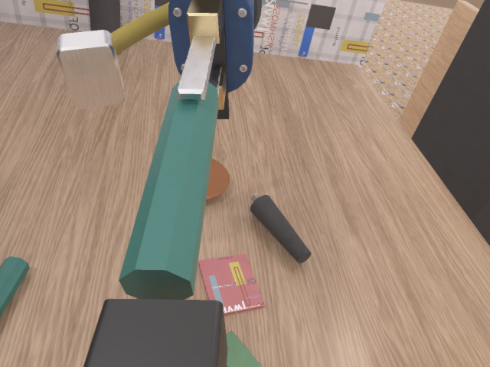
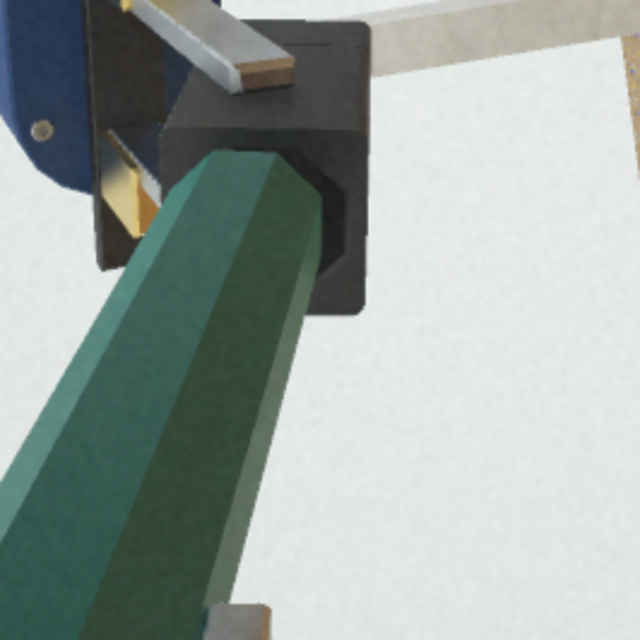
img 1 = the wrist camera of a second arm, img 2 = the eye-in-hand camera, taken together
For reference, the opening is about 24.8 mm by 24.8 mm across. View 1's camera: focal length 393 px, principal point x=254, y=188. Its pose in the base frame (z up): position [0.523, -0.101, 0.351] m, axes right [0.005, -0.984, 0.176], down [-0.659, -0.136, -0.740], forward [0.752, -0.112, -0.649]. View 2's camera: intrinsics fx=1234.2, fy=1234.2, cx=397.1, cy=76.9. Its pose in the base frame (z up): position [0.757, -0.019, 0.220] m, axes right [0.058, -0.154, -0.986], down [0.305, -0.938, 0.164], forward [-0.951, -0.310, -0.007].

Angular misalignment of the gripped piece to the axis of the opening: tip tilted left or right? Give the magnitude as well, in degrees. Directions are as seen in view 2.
4 degrees right

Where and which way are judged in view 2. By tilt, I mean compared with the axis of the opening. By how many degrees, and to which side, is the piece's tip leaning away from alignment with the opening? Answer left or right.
4 degrees, right

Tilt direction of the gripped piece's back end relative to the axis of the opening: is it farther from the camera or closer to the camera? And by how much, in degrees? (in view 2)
1 degree farther

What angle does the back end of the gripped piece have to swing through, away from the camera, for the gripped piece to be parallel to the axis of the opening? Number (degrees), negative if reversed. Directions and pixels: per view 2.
-1

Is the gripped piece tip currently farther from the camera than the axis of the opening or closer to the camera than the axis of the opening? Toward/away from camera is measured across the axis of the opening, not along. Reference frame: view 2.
closer

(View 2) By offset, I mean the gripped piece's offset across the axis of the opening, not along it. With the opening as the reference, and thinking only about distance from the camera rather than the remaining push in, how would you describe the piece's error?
Closer to the camera than the target
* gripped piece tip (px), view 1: x=157, y=287
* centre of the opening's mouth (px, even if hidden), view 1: x=170, y=327
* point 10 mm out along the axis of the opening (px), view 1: x=176, y=297
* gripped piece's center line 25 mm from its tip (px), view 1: x=170, y=223
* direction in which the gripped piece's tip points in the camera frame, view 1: [-0.02, 0.74, -0.67]
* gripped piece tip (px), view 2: x=246, y=221
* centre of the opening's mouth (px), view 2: x=264, y=224
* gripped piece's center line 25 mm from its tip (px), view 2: x=211, y=307
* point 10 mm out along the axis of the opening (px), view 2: x=257, y=253
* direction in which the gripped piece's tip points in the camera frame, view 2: [0.06, -0.32, 0.95]
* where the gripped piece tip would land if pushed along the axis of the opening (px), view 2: x=255, y=187
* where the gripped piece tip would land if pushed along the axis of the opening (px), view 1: x=148, y=325

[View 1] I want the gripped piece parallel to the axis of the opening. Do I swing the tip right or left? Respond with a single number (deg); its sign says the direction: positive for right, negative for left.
-1

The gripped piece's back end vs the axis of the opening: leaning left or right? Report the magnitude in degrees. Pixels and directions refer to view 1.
1 degree left
